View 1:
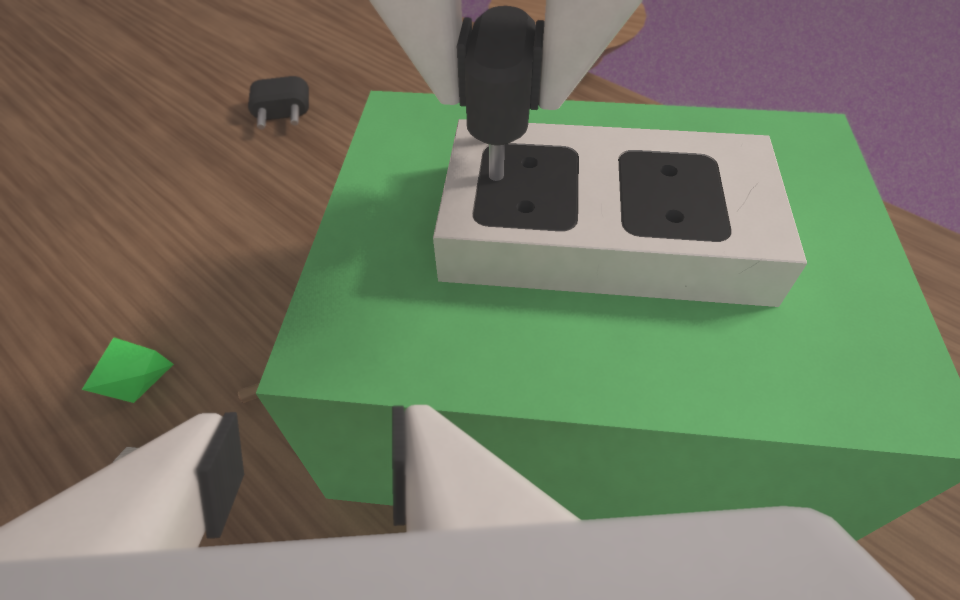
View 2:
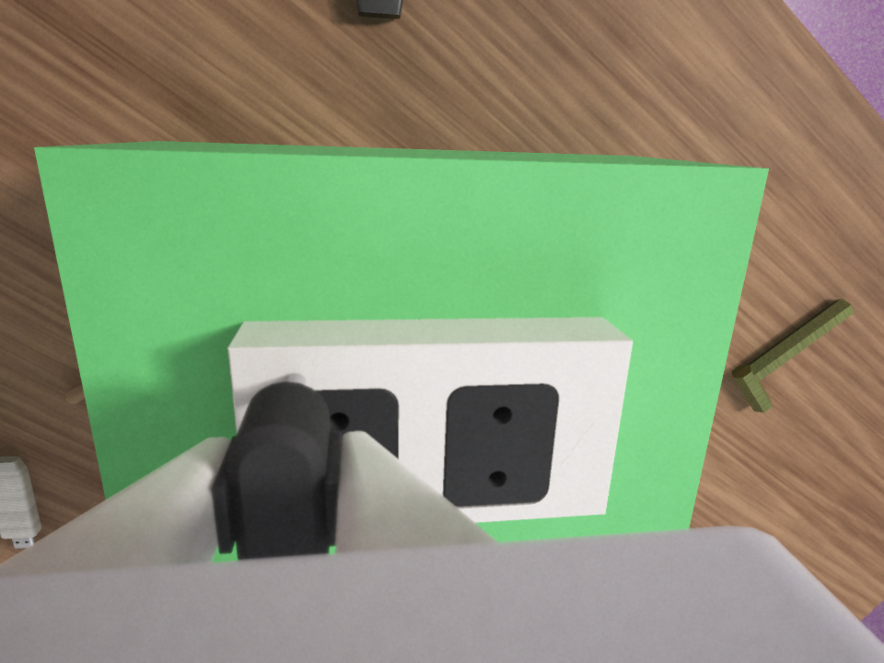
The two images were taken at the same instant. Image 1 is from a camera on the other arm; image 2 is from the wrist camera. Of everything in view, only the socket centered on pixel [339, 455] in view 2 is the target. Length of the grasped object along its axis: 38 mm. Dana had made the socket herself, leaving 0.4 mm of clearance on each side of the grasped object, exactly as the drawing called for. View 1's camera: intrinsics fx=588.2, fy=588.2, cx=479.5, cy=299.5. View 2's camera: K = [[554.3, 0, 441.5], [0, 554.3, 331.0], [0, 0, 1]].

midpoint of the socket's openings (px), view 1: [527, 183]
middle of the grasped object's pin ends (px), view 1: [499, 156]
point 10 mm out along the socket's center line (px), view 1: [529, 156]
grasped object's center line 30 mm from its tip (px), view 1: [501, 64]
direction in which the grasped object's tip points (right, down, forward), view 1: [0.01, 0.61, 0.79]
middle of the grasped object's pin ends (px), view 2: [298, 416]
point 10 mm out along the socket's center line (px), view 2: [338, 478]
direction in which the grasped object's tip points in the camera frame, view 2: [-0.15, -0.33, 0.93]
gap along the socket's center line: 0.2 mm
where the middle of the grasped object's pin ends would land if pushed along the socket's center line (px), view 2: [299, 416]
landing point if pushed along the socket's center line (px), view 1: [499, 156]
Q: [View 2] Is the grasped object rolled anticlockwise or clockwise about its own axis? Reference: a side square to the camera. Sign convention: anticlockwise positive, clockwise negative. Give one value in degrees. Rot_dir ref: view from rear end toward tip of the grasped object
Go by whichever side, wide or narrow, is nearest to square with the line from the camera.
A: 13
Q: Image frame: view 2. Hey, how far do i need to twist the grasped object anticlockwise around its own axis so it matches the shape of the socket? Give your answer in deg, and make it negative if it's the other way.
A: 0
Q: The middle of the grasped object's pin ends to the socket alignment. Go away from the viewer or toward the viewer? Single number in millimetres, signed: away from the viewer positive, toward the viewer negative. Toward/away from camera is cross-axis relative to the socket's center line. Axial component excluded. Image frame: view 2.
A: 9.8
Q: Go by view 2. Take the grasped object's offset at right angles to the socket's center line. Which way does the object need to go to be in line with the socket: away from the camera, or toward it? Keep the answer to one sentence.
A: It needs to go away from the camera.
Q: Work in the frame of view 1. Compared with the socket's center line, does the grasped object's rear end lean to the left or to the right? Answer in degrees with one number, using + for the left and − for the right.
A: -1
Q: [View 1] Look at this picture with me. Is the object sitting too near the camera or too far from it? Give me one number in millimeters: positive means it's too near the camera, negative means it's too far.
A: -11.8 mm
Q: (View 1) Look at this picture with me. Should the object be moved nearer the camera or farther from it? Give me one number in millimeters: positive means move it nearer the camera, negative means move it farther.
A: +11.8 mm
